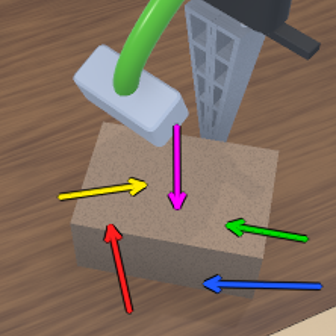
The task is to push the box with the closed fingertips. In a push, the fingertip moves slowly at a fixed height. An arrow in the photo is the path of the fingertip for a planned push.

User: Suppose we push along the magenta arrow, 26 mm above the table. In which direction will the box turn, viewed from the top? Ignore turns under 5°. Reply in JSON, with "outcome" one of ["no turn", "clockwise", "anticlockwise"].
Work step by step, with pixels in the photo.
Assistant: The push goes from (176, 126) to (177, 206).
In the photo, it goes mostly down.
The center of mass is at (176, 209).
The push's line passes through the center of mass.
Pushing down, through the center of mass, slides it with almost no turn.
Answer: {"outcome": "no turn"}
